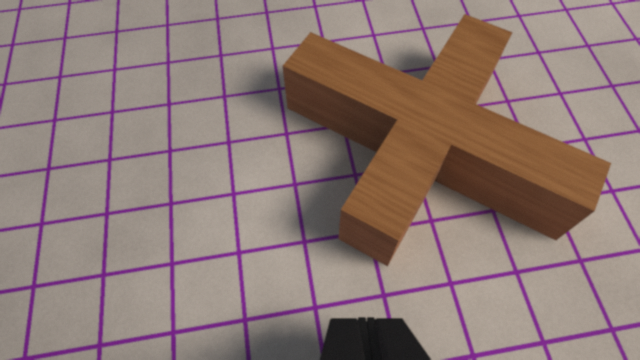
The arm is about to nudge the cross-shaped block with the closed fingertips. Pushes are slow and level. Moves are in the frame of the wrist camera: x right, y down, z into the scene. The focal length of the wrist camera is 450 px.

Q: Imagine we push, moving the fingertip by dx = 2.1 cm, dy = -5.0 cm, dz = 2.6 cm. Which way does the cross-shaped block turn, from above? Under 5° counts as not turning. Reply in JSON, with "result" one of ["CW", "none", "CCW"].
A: {"result": "none"}
